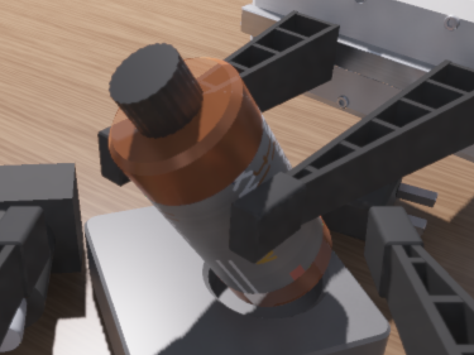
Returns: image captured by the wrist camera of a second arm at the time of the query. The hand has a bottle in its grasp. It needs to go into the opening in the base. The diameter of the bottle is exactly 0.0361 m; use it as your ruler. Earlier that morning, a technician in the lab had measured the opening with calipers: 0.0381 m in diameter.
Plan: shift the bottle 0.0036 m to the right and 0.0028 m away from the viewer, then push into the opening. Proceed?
Not yet. That move goes the wrong way. Tilt the bottle's upper end 25° to the right and 21° away from the viewer, pivoting on its bottom. Shift the bottle 0.0036 m to the left and 0.0028 m away from the viewer. Then guide it straight in.
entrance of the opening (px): [266, 272]
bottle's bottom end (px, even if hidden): [278, 258]
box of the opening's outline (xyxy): [208, 237, 323, 313]
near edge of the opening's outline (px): [261, 313]
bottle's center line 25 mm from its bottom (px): [247, 215]
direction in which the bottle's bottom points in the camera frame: [0.42, 0.51, 0.75]
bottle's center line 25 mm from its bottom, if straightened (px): [286, 193]
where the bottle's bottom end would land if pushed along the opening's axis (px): [276, 279]
